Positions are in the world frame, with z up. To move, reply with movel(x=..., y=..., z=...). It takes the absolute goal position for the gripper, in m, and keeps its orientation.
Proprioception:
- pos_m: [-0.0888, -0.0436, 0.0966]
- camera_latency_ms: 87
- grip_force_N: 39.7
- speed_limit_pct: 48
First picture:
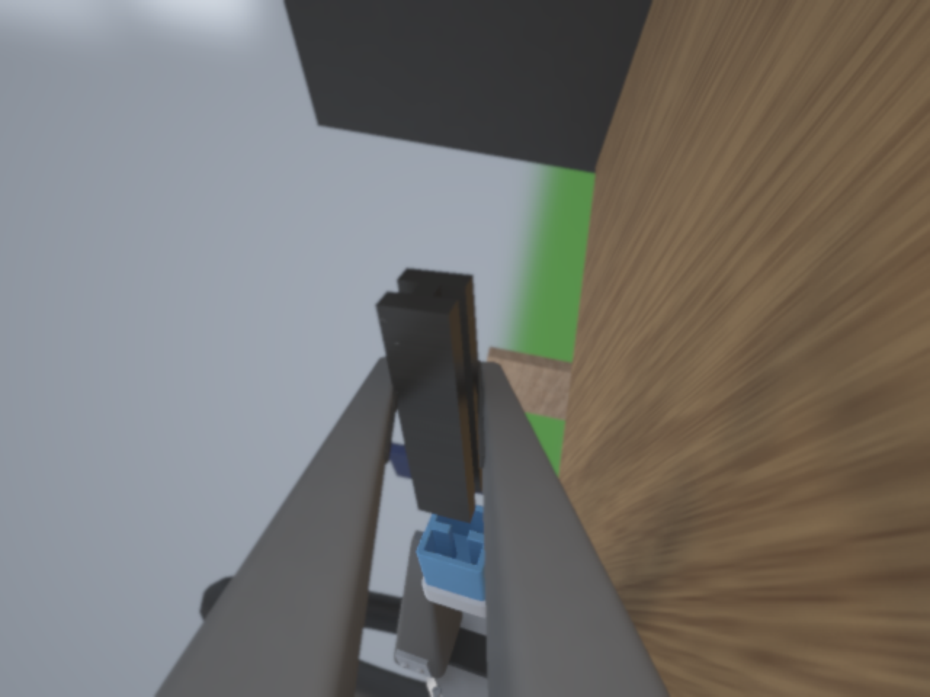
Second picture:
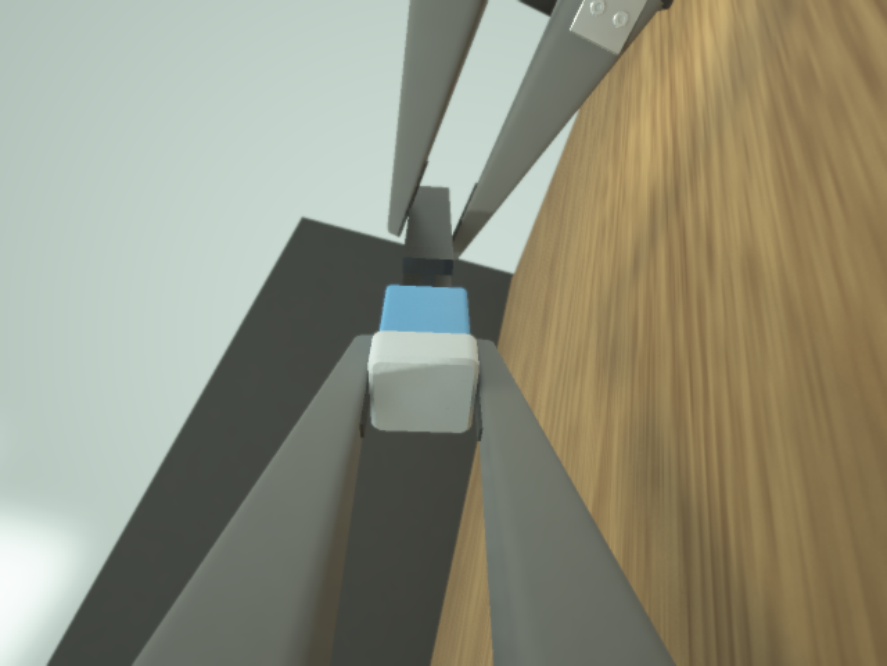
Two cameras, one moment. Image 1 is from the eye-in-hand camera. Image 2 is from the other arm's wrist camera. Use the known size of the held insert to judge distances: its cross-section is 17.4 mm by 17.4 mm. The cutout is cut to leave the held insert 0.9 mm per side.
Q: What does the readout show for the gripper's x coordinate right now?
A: -0.0888
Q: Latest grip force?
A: 39.7 N
